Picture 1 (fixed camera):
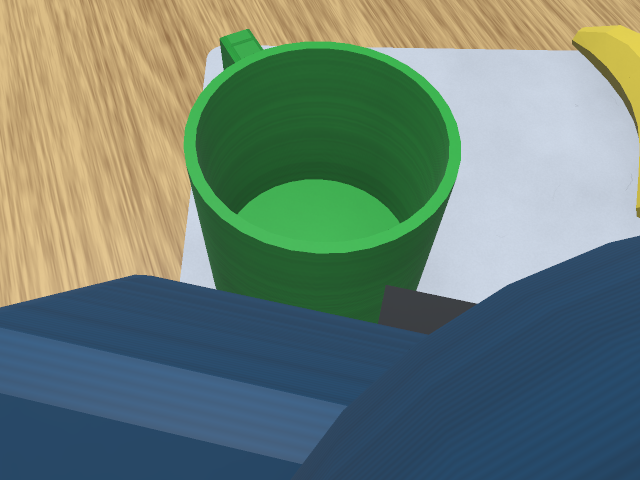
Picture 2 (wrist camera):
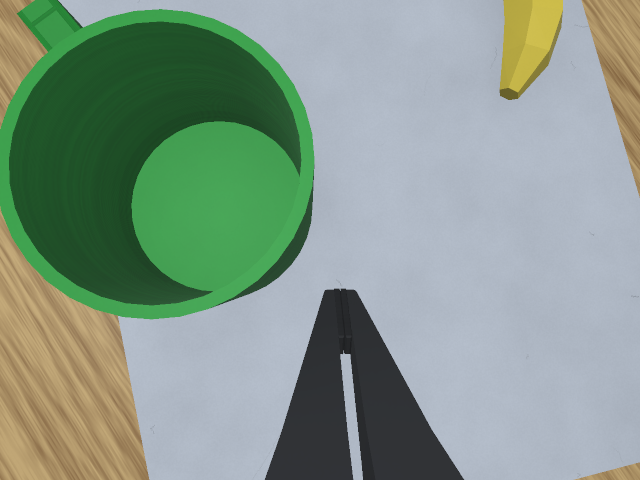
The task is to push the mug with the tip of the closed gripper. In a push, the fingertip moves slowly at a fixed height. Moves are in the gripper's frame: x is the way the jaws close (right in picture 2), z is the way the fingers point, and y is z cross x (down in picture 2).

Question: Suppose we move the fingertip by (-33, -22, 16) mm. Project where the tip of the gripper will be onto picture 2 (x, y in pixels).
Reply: (240, 215)

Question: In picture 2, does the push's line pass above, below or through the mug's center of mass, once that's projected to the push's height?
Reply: Through it

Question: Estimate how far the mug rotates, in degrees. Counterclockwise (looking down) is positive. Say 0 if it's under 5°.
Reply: 0
